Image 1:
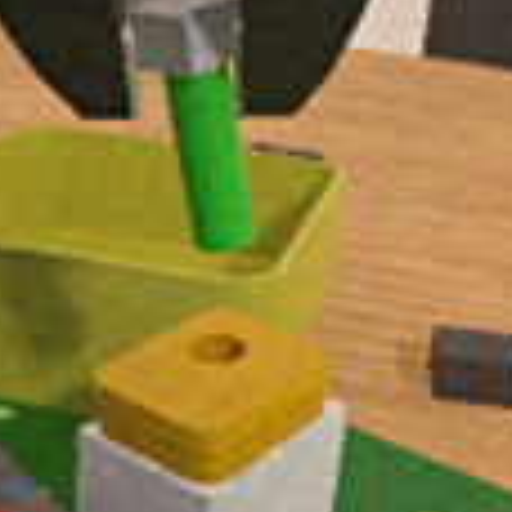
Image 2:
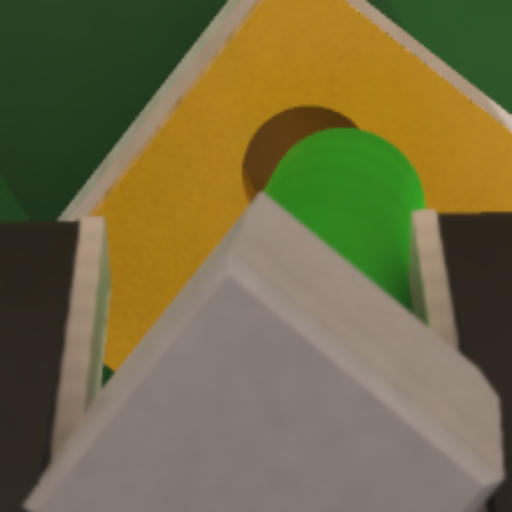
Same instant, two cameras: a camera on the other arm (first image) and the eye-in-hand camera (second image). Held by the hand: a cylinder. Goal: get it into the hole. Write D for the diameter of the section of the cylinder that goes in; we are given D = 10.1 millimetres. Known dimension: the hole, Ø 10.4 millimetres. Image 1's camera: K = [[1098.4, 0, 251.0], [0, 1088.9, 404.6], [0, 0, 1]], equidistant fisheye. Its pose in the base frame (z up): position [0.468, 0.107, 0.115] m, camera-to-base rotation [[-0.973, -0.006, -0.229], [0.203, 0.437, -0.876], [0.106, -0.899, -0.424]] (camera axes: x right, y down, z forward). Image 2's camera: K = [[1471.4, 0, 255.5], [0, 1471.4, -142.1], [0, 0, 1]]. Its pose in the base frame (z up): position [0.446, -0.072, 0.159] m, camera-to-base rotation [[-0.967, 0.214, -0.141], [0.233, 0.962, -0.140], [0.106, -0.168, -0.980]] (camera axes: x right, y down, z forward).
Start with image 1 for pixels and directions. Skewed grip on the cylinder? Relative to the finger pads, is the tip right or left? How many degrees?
right, 8 degrees

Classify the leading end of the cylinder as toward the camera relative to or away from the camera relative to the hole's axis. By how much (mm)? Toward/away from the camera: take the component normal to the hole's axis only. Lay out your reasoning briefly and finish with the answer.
Tip at (225, 239), hole at (216, 348)
Gap along the axis ≈ 19.9 mm
Pushed straight in, it lands at (226, 344)
Its miss has a component of 3.7 px away from the camera
Scale that way ≈ 2.85 px/mm
Offset = 3.7 / 2.85 = 1.3 mm
Answer: away, 1.3 mm

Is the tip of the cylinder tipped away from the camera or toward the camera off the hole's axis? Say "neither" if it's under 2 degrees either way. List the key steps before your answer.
If it were straight, the cylinder would be seen about 66° from end-on
It's seen about 63° from end-on
Its tail end leans 66 - 63 = 3° toward the camera, so its tip points away from the camera
Answer: away

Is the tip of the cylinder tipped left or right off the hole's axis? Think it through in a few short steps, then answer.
Tip at (225, 239)
30 mm back along its center line: (193, 68)
If it were straight, that would be at (222, 62)
The difference has a component of 28.9 px left
At about 6.59 px/mm, that's 28.9 / 6.59 = 4.4 mm
Its tail end leans asin(4.4 / 30) = 8° that way, so its tip points right
Answer: right
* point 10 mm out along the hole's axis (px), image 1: (215, 296)
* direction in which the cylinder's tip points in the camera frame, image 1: [0.15, 0.80, 0.58]
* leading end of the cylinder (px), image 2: (345, 206)
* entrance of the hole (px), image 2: (309, 173)
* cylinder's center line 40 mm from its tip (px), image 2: (259, 487)
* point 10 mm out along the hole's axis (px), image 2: (314, 198)
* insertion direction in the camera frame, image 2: [0.00, 0.04, 1.00]
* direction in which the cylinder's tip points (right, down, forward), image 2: [0.14, -0.02, 0.99]
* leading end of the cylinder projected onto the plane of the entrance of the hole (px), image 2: (329, 154)

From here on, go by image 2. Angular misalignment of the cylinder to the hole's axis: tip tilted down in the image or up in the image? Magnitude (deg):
up, 3 degrees
